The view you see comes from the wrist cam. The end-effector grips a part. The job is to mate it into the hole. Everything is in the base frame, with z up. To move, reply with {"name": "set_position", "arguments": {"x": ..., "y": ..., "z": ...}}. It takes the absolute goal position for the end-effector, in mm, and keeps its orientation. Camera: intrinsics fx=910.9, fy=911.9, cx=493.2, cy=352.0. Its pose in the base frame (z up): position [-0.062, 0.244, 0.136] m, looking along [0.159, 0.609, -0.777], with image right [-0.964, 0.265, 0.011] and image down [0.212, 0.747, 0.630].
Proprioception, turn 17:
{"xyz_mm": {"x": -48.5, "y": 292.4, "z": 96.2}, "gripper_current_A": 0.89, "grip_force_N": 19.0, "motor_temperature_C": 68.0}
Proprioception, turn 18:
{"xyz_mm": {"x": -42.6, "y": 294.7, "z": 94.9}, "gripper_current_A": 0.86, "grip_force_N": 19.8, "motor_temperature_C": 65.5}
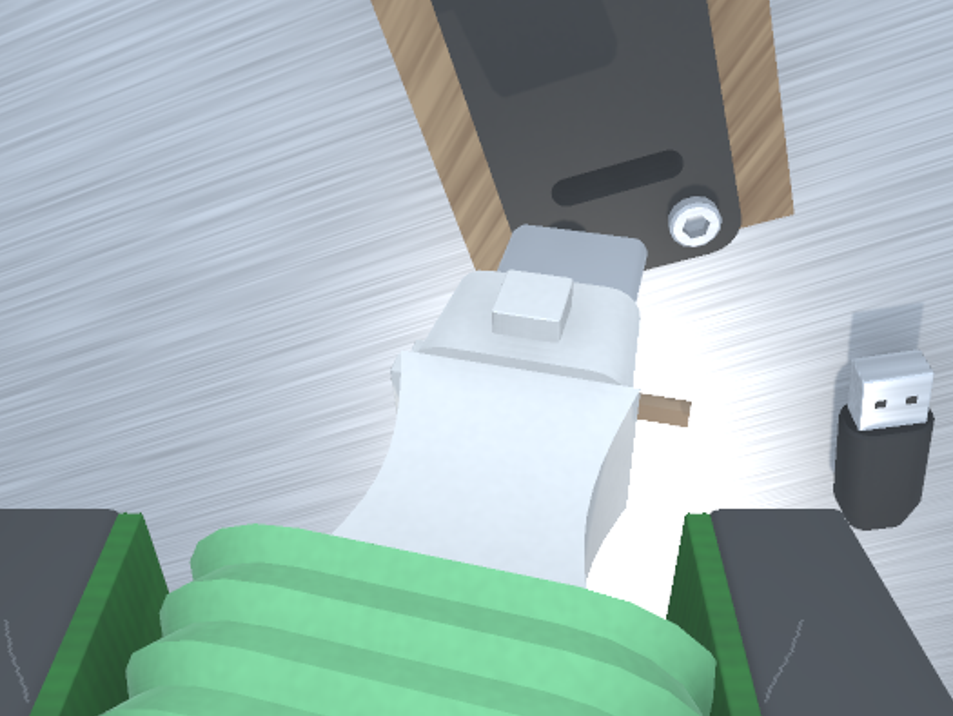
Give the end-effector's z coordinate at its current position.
94.9 mm
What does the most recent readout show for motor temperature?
65.5 C
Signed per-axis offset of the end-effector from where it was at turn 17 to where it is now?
{"x": 5.9, "y": 2.3, "z": -1.3}
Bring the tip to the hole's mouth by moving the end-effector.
{"name": "set_position", "arguments": {"x": -47.8, "y": 295.6, "z": 82.5}}
